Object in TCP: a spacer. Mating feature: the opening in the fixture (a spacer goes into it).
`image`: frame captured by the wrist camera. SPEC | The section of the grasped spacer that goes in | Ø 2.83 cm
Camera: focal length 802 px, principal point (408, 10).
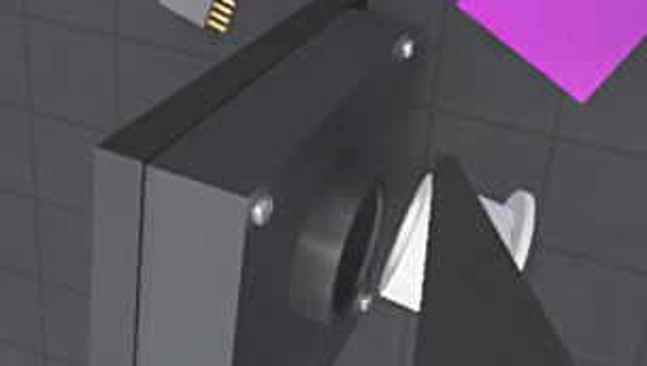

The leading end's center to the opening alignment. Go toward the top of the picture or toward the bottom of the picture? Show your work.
Leading end at (405, 232), opening at (360, 249)
Gap along the axis ≈ 11.8 mm
Pushed straight in, it lands at (356, 216)
Its miss has a component of 30.1 px toward the top of the picture
Scale that way ≈ 4.41 px/mm
Offset = 30.1 / 4.41 = 6.8 mm
Final answer: down
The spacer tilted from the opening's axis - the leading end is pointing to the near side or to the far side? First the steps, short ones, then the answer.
If it were straight, the spacer would be seen about 81° from end-on
It's seen about 96° from end-on
Its tail end leans 96 - 81 = 15° to the far side, so its leading end points to the near side
Final answer: near side
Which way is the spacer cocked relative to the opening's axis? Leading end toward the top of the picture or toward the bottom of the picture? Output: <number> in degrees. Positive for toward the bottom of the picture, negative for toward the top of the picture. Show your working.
Leading end at (405, 232)
10 mm back along its center line: (445, 250)
If it were straight, that would be at (447, 246)
The difference has a component of 4.6 px toward the bottom of the picture
At about 4.64 px/mm, that's 4.6 / 4.64 = 1.0 mm
Its tail end leans asin(1.0 / 10) = 6° that way, so its leading end points toward the top of the picture
Final answer: -6
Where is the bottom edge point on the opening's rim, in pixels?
(340, 312)
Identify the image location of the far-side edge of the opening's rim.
(371, 252)
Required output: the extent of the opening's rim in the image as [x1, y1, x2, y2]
[335, 190, 381, 312]
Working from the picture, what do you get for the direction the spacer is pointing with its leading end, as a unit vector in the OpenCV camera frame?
[-0.91, -0.41, 0.00]
